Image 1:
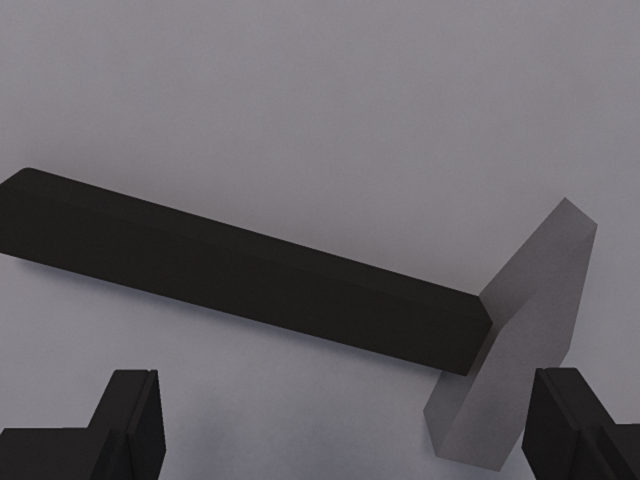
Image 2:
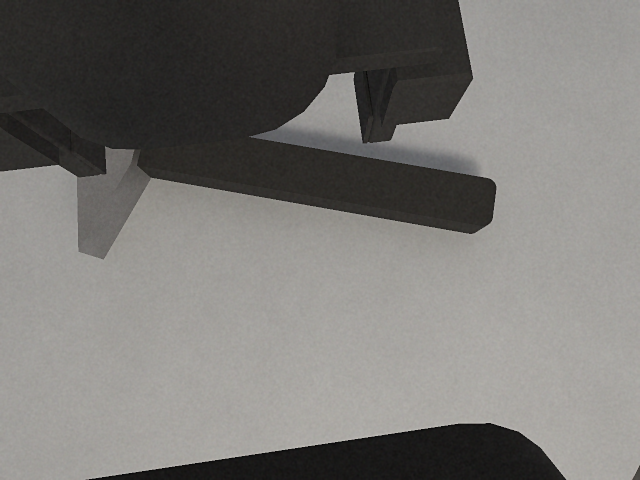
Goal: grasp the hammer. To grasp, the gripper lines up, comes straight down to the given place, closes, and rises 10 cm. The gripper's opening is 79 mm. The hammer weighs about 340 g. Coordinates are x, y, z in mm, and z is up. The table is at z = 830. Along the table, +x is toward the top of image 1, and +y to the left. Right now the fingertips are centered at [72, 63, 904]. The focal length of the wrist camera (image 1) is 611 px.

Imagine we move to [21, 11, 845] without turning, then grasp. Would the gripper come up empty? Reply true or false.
false
